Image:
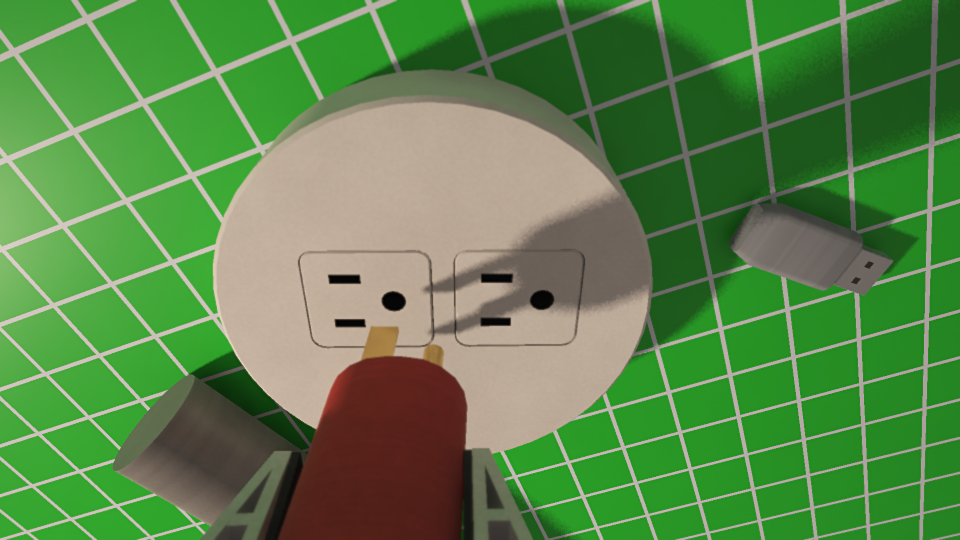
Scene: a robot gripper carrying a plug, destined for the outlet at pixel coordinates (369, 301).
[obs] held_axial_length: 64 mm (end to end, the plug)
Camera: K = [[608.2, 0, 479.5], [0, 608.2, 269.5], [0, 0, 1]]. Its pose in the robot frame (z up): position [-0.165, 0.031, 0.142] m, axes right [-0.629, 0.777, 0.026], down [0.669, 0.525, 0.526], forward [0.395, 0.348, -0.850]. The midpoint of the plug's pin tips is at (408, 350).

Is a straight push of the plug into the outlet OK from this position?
No. Swing the plug's rear end 2.8 deg right and 2.3 deg away from the camera, pivoting on its leading end. Shift the plug 11.1 mm left and 6.2 mm towards the camera. Then guide it straight in.
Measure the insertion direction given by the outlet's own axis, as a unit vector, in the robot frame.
[0.00, 0.00, -1.00]
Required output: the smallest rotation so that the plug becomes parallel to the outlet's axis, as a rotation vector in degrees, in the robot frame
[-4, 1, 0]
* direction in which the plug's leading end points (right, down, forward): [0.01, -0.48, 0.88]
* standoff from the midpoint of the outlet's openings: 8.5 mm
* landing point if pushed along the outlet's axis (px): (411, 328)
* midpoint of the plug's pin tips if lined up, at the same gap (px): (364, 322)
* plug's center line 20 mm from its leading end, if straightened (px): (401, 412)
